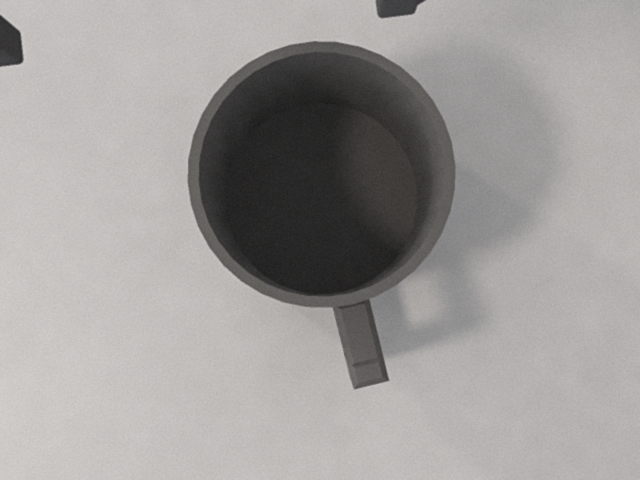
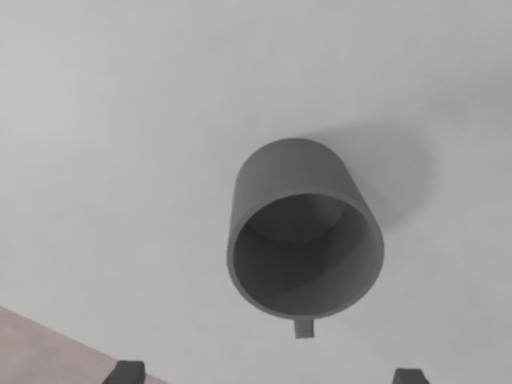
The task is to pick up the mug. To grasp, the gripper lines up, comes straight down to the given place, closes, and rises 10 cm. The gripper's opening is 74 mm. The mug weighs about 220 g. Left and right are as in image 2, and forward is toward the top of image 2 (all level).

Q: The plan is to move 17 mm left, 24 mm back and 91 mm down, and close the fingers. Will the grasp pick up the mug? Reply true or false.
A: false

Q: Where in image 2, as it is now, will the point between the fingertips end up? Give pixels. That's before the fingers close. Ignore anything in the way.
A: [230, 263]

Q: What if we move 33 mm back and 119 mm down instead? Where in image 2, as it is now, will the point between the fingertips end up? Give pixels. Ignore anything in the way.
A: [262, 249]

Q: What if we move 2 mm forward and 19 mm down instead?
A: [268, 321]
